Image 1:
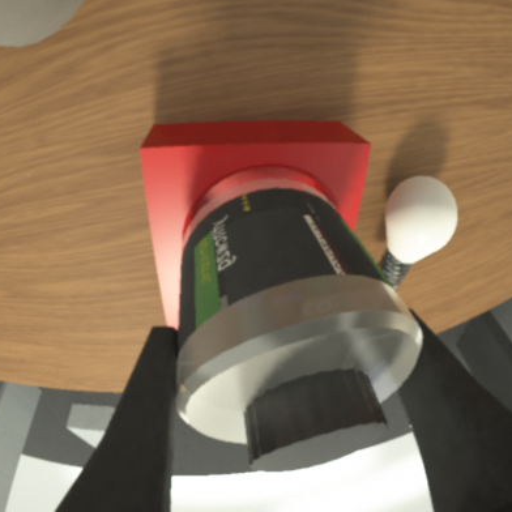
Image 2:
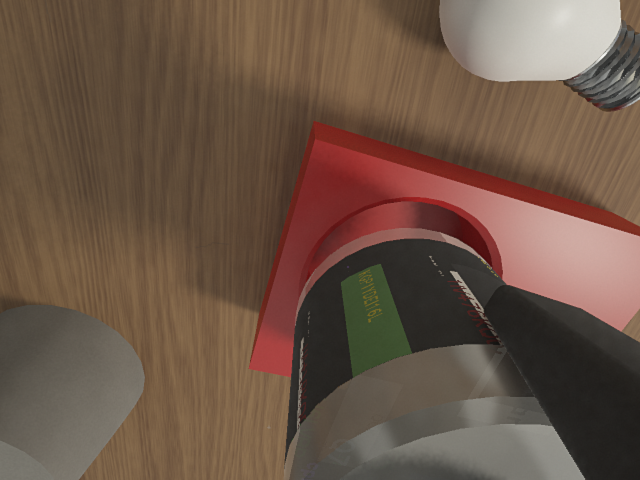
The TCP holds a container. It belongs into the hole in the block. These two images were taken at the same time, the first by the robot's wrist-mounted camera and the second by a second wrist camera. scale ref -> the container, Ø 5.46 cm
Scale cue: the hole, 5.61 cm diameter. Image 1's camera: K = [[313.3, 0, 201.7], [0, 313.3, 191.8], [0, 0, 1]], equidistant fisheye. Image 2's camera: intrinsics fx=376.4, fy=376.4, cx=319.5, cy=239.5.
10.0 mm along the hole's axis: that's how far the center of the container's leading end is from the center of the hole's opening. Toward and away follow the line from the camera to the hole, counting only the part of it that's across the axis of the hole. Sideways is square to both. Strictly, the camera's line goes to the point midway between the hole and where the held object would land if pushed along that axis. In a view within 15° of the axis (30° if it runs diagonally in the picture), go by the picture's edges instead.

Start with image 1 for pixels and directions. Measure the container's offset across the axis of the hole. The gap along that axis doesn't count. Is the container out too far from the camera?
No
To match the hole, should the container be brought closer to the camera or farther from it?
Farther
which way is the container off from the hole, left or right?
left
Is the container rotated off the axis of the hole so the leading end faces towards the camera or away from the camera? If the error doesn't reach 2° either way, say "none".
none
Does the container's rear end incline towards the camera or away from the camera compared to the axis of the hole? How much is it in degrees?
Towards, 1°
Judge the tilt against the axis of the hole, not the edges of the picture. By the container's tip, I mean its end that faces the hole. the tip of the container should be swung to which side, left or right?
right
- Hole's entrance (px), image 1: (264, 240)
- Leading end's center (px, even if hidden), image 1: (263, 251)
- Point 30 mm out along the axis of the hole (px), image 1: (280, 299)
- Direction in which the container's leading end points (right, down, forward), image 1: [-0.03, -0.44, 0.90]
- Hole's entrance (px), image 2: (400, 293)
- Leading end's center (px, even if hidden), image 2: (396, 317)
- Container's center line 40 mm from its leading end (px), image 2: (441, 453)
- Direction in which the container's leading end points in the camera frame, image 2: [-0.01, -0.40, 0.91]
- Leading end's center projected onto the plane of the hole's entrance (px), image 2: (389, 296)
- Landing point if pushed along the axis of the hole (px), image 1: (259, 234)
